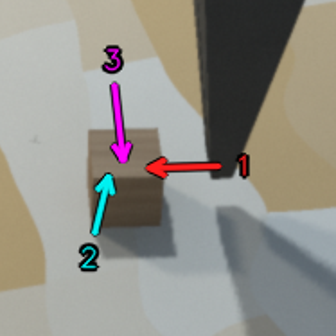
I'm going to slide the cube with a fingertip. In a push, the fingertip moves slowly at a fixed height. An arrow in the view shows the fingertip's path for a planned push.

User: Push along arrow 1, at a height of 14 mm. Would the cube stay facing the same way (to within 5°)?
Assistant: Yes.
